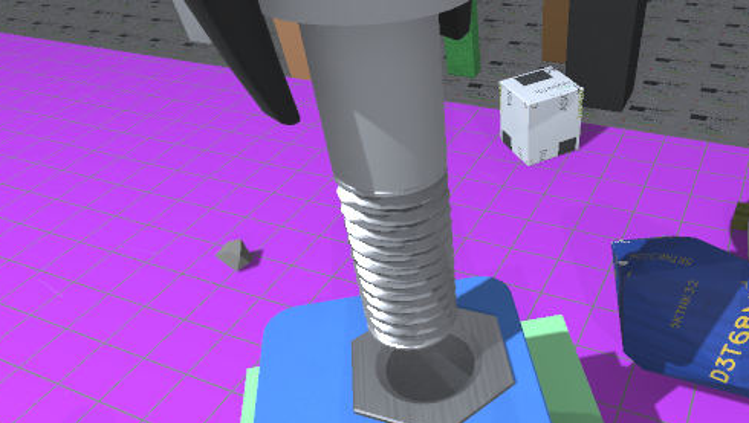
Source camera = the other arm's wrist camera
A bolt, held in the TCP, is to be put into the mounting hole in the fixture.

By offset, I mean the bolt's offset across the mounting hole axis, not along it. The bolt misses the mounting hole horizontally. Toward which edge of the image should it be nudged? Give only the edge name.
right
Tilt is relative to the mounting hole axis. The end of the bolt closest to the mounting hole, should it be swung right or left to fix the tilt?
It should be swung right.
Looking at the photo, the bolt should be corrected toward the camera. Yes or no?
Yes
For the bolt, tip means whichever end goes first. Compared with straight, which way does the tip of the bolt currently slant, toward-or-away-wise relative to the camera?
Toward the camera
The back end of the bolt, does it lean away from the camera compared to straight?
Yes
